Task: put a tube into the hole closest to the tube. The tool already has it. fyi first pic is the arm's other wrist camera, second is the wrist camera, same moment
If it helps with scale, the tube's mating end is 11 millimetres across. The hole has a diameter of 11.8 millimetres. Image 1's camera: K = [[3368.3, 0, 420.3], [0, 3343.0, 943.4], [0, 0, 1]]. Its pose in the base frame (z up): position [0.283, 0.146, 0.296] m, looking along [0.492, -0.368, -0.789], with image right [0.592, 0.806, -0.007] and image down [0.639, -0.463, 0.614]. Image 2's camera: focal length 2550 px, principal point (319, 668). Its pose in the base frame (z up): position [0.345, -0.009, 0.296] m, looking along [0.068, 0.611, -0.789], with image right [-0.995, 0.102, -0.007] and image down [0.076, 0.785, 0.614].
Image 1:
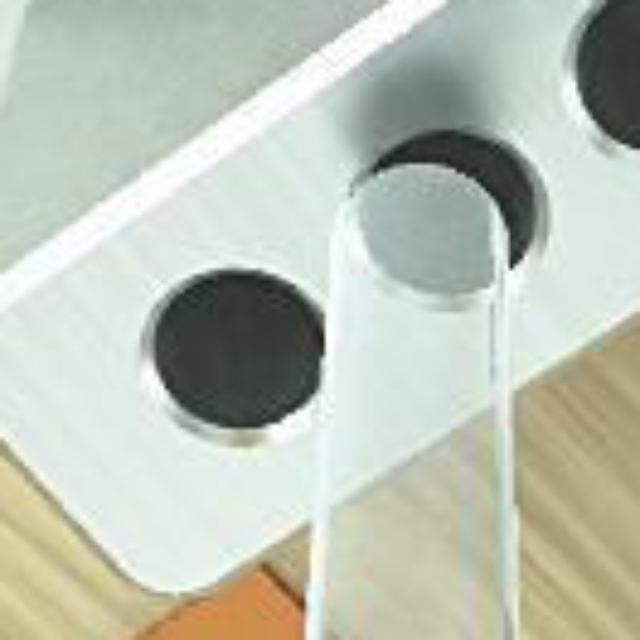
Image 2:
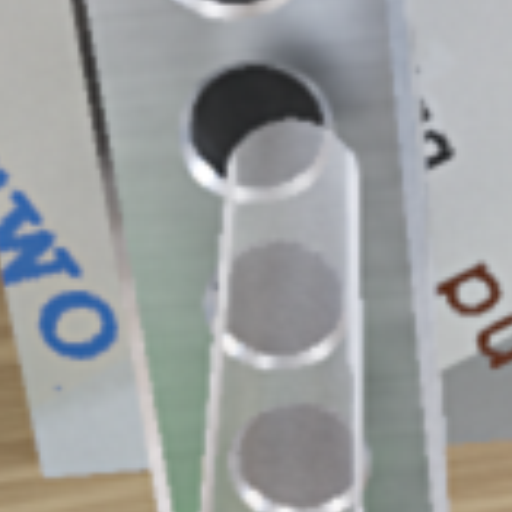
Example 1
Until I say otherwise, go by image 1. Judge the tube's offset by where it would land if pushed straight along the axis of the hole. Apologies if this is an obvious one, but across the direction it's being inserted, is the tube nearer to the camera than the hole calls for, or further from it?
nearer
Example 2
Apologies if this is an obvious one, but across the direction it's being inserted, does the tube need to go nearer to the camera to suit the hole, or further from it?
further
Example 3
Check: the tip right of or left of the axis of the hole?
Left
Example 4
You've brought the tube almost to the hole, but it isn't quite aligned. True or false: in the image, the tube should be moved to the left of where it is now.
False
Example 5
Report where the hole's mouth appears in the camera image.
(447, 220)
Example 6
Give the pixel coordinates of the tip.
(419, 237)
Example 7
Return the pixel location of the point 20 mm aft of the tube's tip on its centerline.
(416, 390)
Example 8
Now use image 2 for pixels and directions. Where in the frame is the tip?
(292, 174)
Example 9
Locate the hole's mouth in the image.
(256, 132)
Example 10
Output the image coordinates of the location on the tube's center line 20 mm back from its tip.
(288, 292)
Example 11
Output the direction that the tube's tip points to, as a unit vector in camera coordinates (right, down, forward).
[0.01, -0.61, 0.79]
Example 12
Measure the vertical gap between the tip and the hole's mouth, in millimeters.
8.2
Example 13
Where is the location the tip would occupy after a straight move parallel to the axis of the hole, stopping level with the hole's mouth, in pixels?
(294, 131)
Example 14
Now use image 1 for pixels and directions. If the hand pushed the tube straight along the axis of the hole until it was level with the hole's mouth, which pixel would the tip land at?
(420, 181)
